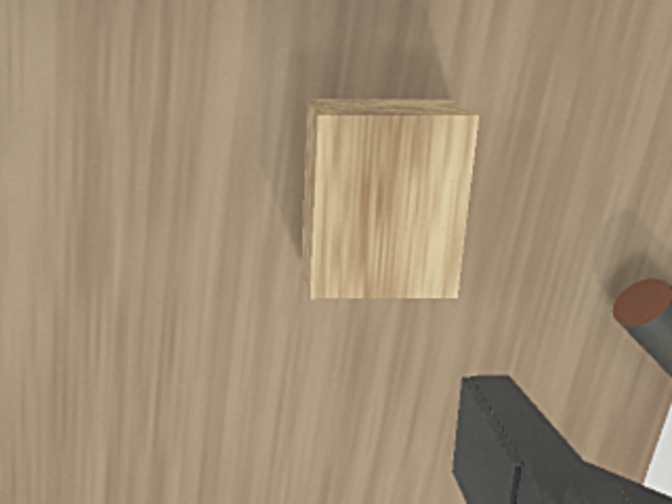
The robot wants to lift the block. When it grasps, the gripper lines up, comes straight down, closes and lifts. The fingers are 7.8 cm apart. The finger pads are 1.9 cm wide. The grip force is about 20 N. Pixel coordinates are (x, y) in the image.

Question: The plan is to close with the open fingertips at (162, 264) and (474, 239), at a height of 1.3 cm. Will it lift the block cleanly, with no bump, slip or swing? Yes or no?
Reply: Yes
